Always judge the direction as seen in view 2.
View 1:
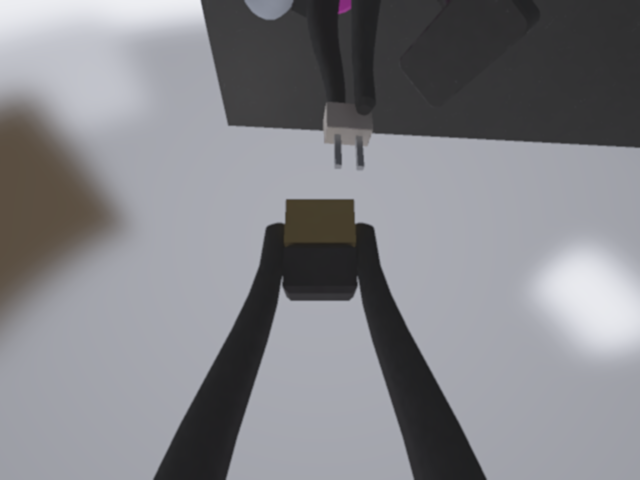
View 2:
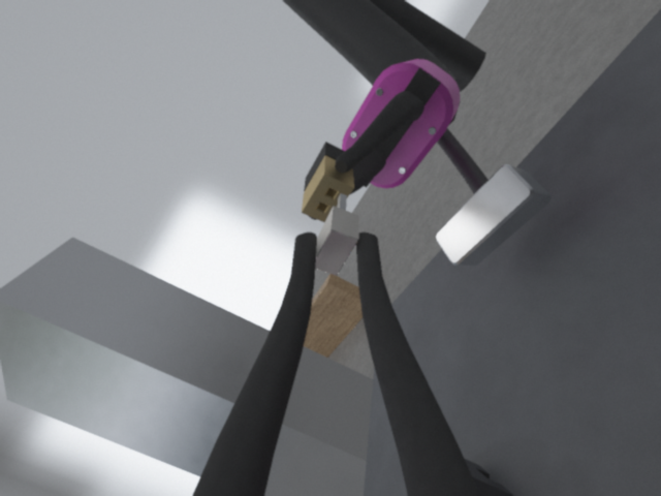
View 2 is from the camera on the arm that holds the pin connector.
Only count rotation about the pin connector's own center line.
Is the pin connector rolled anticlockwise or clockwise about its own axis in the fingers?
Clockwise
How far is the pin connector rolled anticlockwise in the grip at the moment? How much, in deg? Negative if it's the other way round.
-22.6
